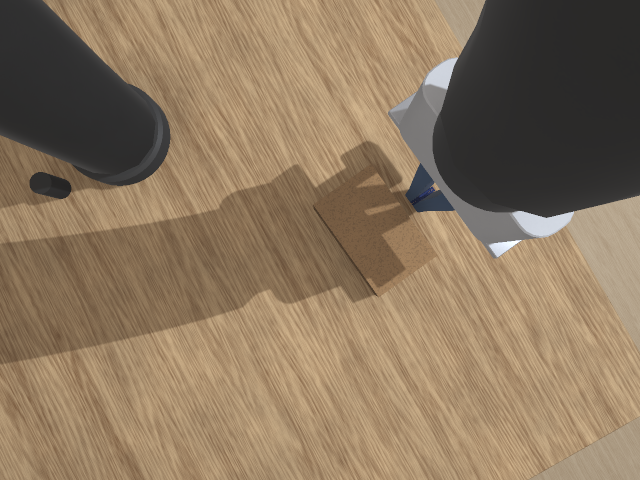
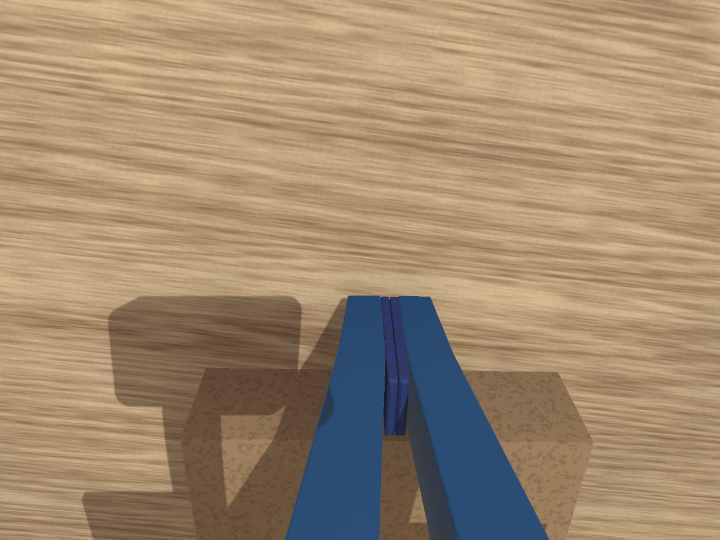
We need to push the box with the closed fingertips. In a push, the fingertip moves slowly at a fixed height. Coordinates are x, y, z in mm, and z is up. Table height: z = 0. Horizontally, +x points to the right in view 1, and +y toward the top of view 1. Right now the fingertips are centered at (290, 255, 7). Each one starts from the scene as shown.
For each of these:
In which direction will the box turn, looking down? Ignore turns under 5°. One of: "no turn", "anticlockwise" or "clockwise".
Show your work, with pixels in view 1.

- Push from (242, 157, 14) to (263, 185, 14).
Center of mass: (372, 231)
Path: (365, 311) to (388, 279)
Looking along the push, its line passes 36 mm right of the center of mass.
Pushing on the right turns it counterclockwise.
Answer: anticlockwise

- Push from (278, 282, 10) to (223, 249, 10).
Center of mass: (372, 231)
Path: (404, 168) to (342, 205)
Looking along the push, its line passes 33 mm right of the center of mass.
Pushing on the right turns it counterclockwise.
Answer: anticlockwise

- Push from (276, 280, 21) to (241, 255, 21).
Center of mass: (372, 231)
Path: (405, 168) to (364, 196)
Looking along the push, its line passes 28 mm right of the center of mass.
Pushing on the right turns it counterclockwise.
Answer: anticlockwise

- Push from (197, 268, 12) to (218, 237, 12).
Center of mass: (372, 231)
Path: (312, 184) to (337, 218)
Looking along the push, its line passes 19 mm right of the center of mass.
Pushing on the right turns it counterclockwise.
Answer: anticlockwise
